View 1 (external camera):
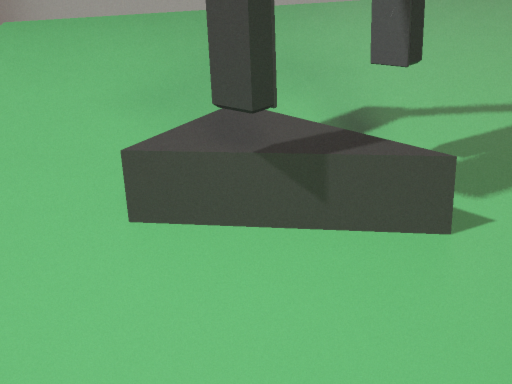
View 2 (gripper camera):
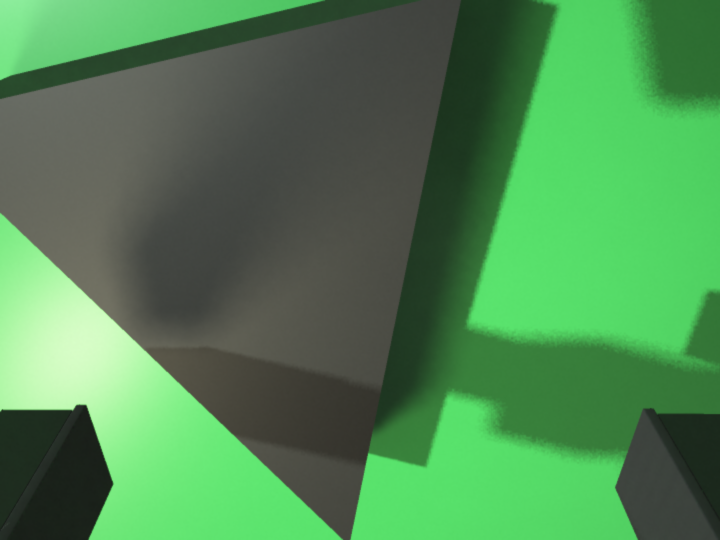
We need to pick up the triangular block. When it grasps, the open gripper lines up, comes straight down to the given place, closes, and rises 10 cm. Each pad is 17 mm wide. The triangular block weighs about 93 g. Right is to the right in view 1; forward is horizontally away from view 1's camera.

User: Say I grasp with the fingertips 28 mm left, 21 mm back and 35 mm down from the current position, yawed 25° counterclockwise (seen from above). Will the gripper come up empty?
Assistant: Yes
